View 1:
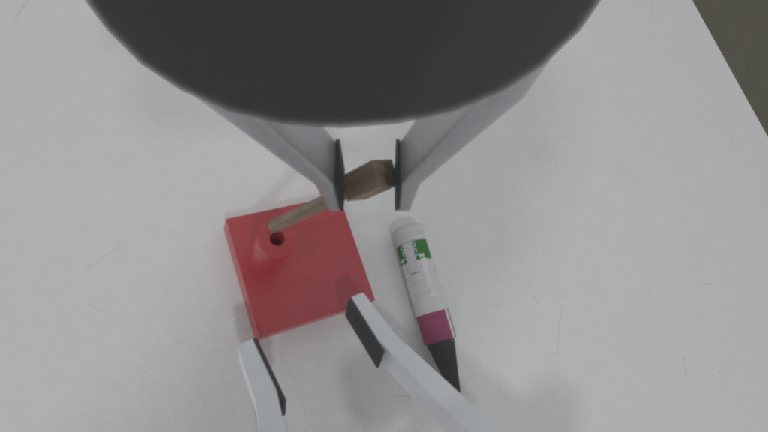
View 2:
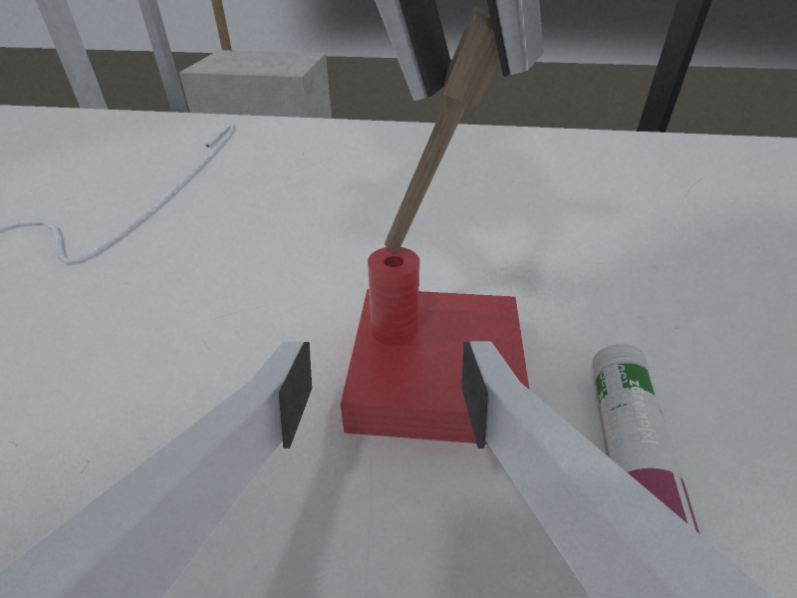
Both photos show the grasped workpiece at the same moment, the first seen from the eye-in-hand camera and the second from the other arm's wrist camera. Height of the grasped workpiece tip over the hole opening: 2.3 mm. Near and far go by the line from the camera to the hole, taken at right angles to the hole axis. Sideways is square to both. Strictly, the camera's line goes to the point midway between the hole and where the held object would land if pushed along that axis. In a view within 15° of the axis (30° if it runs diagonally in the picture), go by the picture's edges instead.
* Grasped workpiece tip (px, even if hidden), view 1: x=272, y=226
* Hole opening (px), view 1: x=277, y=238
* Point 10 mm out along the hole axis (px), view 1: x=281, y=230
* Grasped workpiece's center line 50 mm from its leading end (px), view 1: x=343, y=192
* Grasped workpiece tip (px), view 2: x=391, y=246
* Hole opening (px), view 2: x=393, y=260
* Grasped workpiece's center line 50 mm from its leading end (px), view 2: x=451, y=112
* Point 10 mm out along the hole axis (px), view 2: x=393, y=234
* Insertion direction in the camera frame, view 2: [0.00, 0.77, 0.64]
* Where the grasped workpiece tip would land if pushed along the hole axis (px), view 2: x=391, y=252
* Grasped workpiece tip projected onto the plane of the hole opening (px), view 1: x=271, y=228

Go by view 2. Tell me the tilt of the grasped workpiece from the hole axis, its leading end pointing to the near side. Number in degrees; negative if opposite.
-11

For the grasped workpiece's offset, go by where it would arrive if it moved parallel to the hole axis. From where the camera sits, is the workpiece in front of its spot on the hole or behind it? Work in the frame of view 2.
behind

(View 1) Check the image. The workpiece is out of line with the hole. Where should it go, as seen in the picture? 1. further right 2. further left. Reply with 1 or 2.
1

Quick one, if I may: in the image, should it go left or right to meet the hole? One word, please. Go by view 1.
right
